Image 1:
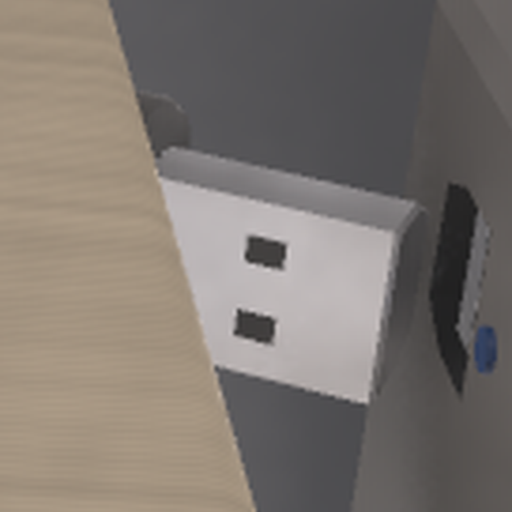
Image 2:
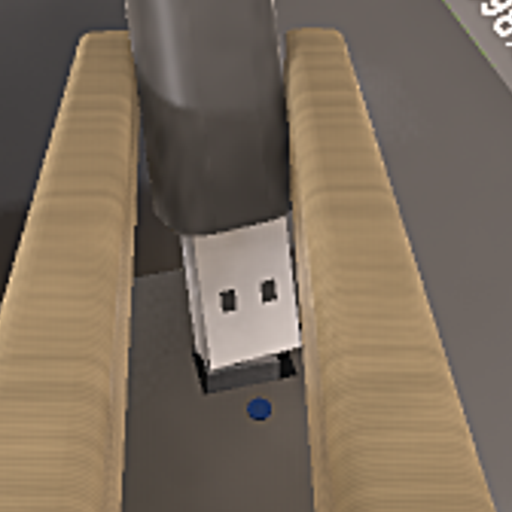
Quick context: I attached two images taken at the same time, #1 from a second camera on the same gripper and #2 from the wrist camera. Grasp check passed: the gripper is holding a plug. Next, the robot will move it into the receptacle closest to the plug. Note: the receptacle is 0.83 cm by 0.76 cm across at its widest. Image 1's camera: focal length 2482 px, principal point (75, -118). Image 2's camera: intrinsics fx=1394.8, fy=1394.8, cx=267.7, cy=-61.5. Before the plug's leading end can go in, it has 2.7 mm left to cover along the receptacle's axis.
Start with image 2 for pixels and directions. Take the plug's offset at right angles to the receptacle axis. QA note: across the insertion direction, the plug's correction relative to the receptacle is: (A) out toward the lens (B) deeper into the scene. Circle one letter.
B
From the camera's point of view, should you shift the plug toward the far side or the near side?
The far side
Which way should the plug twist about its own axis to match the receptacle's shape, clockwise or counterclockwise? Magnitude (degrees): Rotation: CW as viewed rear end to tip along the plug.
clockwise, 5°
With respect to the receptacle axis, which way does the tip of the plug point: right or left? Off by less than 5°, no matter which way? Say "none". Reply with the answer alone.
right
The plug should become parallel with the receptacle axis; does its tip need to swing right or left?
left
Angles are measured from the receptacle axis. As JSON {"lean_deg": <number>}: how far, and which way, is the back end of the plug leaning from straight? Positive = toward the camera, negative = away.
{"lean_deg": -24}
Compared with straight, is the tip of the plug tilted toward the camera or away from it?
The tip is tilted 24° toward the camera.
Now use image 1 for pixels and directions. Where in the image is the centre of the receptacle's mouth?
(456, 277)
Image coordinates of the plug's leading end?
(404, 292)
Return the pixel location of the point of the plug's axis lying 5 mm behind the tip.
(296, 266)
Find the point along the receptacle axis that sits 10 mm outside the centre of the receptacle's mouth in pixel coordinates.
(238, 263)
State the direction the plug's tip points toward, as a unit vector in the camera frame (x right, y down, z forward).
[0.93, 0.18, -0.31]
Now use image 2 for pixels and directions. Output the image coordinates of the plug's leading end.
(243, 344)
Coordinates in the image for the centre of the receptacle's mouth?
(240, 351)
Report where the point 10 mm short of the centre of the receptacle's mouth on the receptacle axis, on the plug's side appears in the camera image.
(240, 269)
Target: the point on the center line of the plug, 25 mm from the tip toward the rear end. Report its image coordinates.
(206, 61)
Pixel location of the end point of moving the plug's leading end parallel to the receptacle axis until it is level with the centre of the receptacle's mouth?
(243, 366)
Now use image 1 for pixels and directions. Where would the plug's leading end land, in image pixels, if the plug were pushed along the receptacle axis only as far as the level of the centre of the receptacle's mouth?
(463, 296)
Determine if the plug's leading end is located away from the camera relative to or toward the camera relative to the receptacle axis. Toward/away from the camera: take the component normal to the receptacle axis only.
toward
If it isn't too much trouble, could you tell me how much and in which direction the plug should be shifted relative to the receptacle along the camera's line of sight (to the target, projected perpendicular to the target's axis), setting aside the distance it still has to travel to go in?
1.4 mm away from the camera
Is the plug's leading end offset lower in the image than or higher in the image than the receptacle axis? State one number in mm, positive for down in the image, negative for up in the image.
+0.8
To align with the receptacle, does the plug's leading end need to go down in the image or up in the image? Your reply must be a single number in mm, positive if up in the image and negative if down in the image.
+0.8
